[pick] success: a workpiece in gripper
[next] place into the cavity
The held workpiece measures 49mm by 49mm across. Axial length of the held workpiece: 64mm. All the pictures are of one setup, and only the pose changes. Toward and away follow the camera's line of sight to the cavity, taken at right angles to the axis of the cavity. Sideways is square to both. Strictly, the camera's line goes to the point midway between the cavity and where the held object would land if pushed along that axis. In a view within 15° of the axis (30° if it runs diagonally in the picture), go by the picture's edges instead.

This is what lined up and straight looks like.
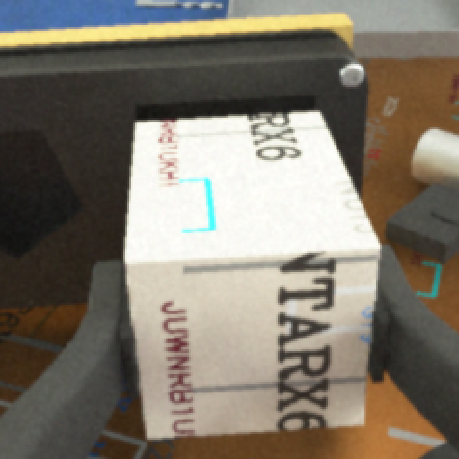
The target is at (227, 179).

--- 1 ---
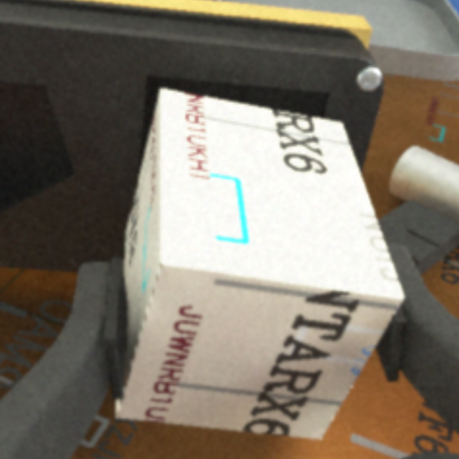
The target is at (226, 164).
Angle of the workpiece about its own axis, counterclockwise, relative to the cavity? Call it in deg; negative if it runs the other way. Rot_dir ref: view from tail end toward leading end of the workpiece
-6.6
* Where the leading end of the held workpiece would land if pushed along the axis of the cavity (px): (226, 164)
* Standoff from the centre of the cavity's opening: 8.5 mm

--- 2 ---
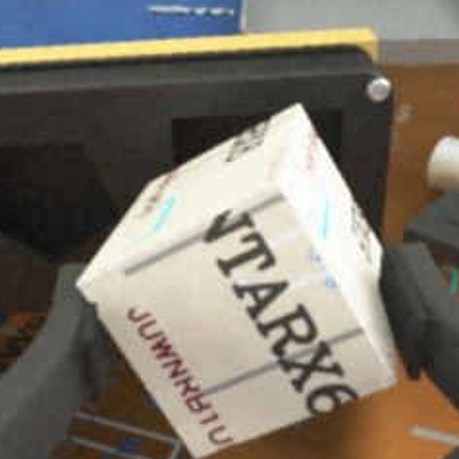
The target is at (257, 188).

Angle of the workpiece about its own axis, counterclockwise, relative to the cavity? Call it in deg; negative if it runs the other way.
29.4
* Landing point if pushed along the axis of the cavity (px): (258, 186)
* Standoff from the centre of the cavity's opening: 17.4 mm

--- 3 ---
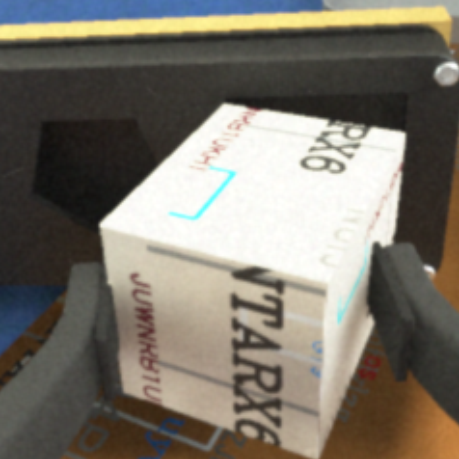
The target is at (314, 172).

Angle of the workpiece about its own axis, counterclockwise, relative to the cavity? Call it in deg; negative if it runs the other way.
-1.4
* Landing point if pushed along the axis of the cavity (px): (305, 168)
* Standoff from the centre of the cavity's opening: 16.0 mm

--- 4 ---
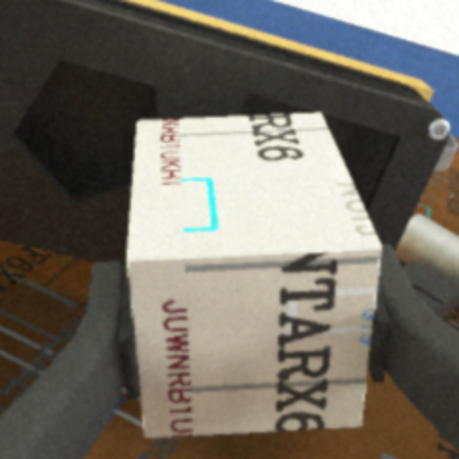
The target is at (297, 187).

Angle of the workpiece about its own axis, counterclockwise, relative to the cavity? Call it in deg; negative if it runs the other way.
19.3
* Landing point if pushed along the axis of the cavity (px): (223, 166)
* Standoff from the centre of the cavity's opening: 20.3 mm

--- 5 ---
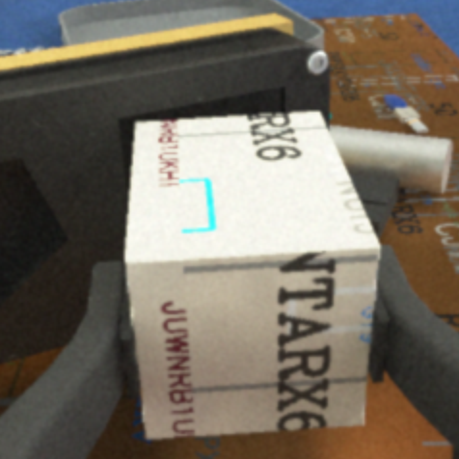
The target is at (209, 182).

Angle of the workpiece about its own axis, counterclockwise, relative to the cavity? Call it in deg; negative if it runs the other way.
0.0
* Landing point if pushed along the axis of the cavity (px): (217, 182)
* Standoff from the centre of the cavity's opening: 9.5 mm

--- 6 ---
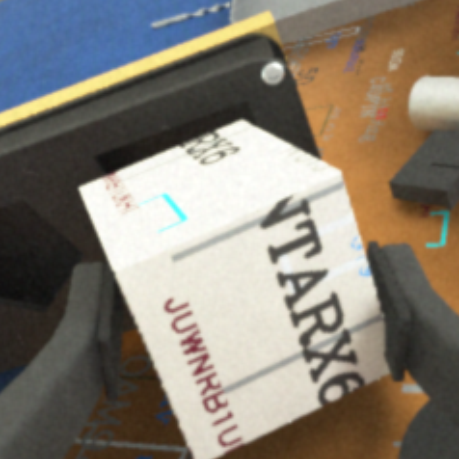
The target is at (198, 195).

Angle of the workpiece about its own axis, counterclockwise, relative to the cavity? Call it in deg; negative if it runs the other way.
-3.4
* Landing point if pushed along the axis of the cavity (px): (188, 187)
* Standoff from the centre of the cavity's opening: 24.9 mm

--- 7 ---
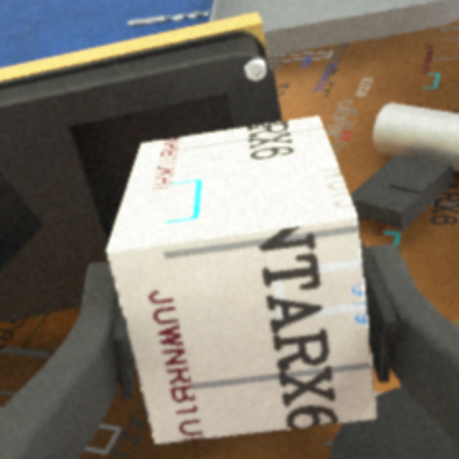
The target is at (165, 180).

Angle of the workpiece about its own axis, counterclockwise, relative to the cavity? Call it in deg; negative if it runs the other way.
-2.1
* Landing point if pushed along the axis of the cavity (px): (234, 165)
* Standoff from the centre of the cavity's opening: 28.2 mm
